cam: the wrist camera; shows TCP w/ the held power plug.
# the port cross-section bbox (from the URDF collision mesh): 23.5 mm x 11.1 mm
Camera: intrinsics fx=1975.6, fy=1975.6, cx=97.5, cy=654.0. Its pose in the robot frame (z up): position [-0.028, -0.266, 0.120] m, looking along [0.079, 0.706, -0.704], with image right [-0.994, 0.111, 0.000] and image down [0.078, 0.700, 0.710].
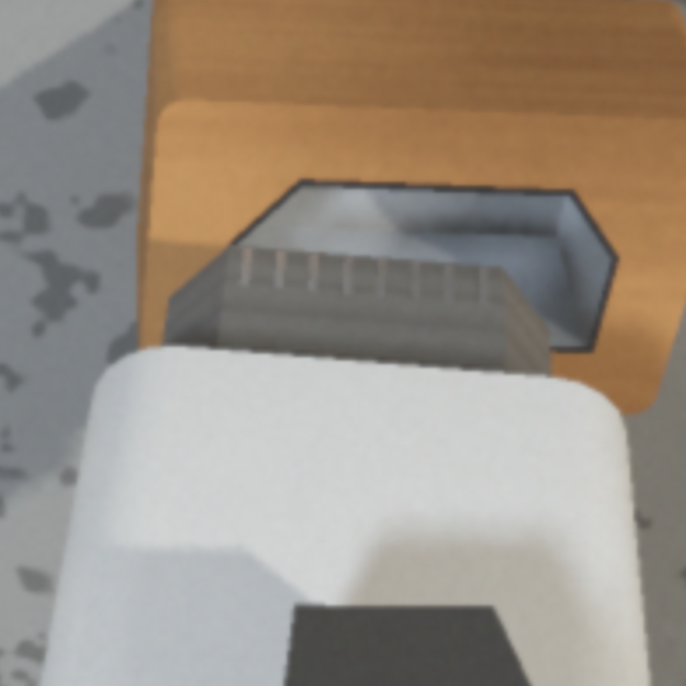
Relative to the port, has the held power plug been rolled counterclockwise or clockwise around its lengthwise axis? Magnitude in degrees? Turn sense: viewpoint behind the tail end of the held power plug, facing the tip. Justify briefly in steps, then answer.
Across its tip, its midline runs from (168, 308) to (545, 339)
Matched to the port, that would run from (168, 303) to (544, 343)
So it's rolled about 2° counterclockwise
Answer: Counterclockwise, 2°

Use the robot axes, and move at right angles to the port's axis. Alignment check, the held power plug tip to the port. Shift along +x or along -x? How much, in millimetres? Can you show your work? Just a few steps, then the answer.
Move right ≈ 4.5 mm, along [-0.99, -0.14, 0.00]
Move farther from the camera ≈ 1.4 mm, along [-0.14, 0.99, 0.00]
x: 4.5 × -0.99 + 1.4 × -0.14 = -4.7 mm
Answer: -x, 4.7 mm

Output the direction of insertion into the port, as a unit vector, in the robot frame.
[0.00, 0.00, -1.00]

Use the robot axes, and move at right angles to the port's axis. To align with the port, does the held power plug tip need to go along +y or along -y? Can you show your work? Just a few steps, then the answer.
Move right ≈ 4.5 mm, along [-0.99, -0.14, 0.00]
Move farther from the camera ≈ 1.4 mm, along [-0.14, 0.99, 0.00]
y: 4.5 × -0.14 + 1.4 × 0.99 = 0.8 mm
Answer: +y

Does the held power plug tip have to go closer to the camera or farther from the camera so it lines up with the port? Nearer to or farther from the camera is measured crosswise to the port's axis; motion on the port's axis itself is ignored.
Farther

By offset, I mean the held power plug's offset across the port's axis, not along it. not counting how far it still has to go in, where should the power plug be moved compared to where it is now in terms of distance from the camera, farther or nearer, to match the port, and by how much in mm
farther, 1.4 mm

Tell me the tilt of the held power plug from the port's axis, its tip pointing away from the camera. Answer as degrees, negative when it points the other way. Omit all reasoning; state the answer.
-1

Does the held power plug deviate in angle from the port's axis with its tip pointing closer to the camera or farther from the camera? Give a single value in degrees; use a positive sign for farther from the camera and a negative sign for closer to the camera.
-1

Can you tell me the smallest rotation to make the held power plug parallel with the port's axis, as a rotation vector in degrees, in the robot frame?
[2, -7, 0]

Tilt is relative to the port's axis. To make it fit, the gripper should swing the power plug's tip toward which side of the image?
Left

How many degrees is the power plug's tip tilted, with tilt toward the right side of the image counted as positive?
7°

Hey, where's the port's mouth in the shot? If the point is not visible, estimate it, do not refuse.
(421, 268)

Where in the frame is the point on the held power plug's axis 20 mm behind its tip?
(345, 556)

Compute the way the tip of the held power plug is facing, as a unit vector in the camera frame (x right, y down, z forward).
[0.12, -0.74, 0.66]

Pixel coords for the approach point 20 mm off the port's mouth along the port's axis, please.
(462, 473)

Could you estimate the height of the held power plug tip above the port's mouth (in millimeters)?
6.2 mm

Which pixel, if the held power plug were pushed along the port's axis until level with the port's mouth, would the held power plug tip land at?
(346, 265)

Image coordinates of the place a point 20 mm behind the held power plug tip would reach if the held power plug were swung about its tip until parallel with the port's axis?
(390, 545)

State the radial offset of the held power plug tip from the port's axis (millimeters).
4.7 mm
